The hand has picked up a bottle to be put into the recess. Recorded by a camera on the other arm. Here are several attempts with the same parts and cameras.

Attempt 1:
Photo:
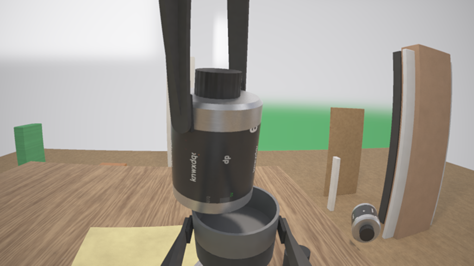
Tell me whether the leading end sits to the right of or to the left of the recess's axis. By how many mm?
Left, 13.4 mm

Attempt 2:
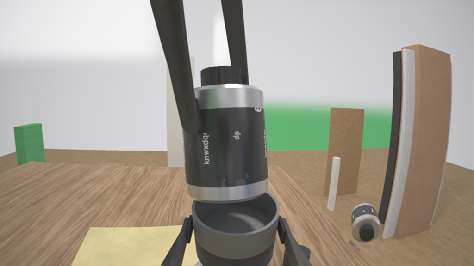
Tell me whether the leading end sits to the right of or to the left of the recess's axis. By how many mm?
Left, 4.5 mm

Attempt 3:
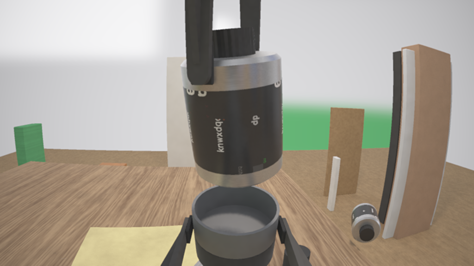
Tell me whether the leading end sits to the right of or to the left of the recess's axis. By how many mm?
Right, 1.3 mm

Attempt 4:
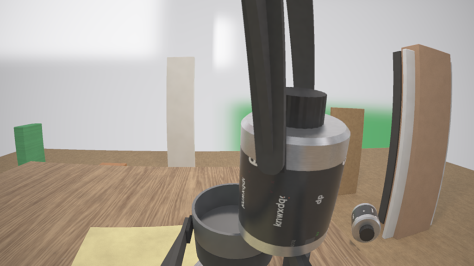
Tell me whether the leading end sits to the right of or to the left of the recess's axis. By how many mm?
Right, 26.2 mm

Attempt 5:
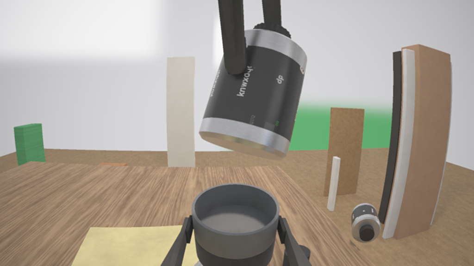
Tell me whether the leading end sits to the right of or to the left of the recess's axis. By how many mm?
Right, 2.2 mm
